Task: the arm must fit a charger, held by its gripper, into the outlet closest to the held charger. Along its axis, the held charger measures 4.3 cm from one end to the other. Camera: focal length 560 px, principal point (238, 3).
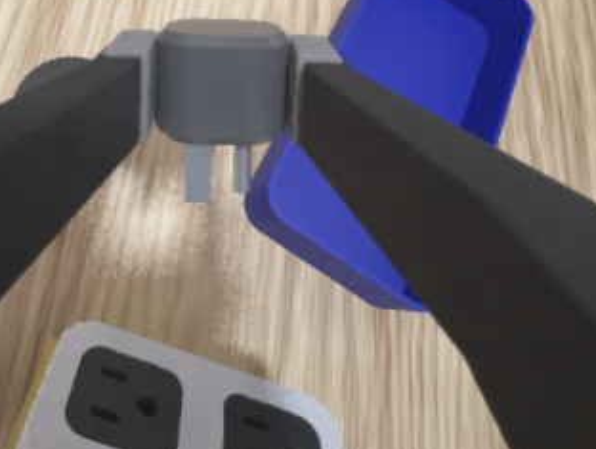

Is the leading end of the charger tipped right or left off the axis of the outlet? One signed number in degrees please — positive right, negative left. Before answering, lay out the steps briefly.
Leading end at (218, 189)
30 mm back along its center line: (222, 78)
If it were straight, that would be at (264, 86)
The difference has a component of 41.4 px left
At about 4.0 px/mm, that's 41.4 / 4.0 = 10.4 mm
Its back end leans asin(10.4 / 30) = 20° that way, so its leading end points right
Answer: 20
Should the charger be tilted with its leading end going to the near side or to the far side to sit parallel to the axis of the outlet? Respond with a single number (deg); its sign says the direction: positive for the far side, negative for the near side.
-5
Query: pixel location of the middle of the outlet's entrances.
(127, 398)
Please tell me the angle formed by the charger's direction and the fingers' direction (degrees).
90 degrees
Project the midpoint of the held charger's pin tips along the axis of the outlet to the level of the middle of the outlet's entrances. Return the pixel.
(129, 391)
